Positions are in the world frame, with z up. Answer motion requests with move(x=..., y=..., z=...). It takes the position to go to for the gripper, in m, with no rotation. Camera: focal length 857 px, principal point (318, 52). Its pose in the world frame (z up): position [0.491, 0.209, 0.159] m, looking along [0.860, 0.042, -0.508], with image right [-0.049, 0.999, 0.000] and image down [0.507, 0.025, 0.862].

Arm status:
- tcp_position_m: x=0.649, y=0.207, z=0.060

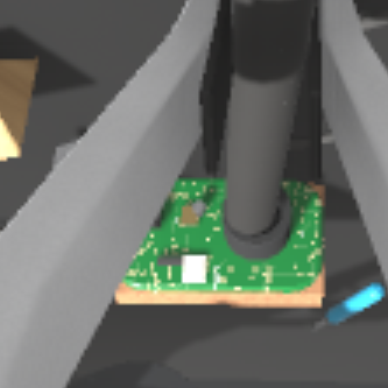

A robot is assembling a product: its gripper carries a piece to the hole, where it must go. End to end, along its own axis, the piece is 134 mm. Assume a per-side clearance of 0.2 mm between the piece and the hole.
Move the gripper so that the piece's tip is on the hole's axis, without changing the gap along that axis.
move(x=0.649, y=0.209, z=0.059)
